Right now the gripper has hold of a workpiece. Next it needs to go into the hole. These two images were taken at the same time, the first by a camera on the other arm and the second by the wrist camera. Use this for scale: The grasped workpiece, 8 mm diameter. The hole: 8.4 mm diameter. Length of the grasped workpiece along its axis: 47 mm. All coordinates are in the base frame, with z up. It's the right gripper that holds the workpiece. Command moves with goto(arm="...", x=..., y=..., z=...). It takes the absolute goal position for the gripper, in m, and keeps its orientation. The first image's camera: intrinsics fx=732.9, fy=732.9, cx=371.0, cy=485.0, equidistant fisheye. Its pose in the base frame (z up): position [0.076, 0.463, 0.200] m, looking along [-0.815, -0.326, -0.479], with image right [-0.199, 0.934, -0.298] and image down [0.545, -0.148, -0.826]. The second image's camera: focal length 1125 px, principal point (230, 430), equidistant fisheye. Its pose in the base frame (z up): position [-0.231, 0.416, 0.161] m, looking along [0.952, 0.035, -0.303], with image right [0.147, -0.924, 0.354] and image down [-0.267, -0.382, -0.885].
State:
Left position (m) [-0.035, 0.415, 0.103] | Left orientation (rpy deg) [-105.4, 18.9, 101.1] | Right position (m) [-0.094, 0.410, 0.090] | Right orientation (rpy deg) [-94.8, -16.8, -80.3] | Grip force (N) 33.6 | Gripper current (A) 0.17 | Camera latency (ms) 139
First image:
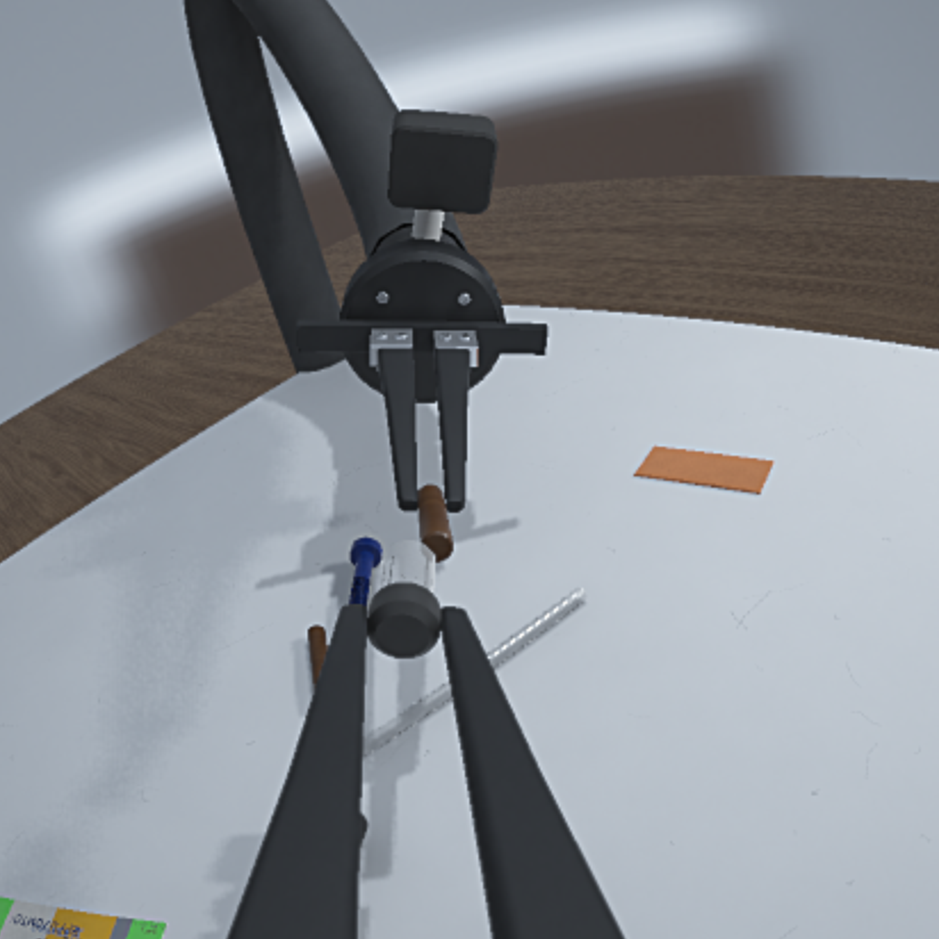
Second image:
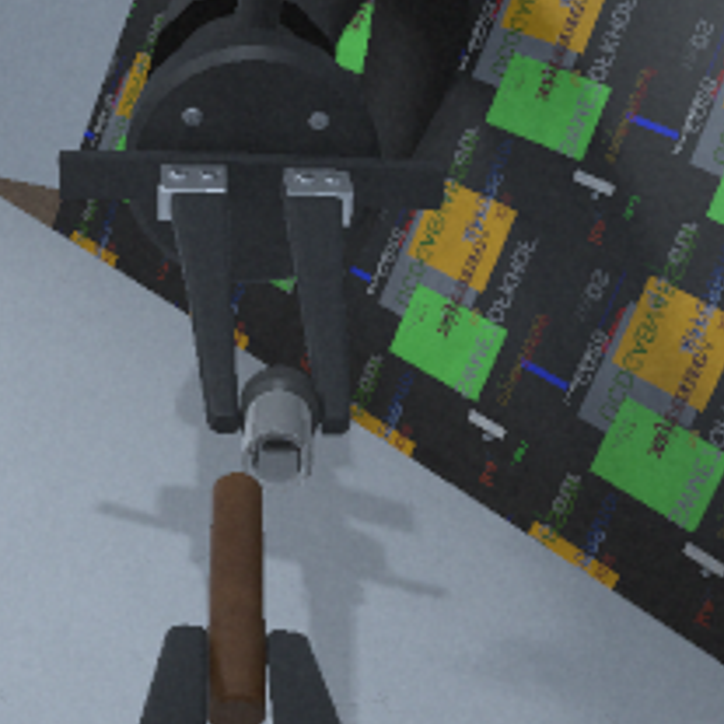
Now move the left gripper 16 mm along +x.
goto(arm="left", x=-0.019, y=0.415, z=0.103)
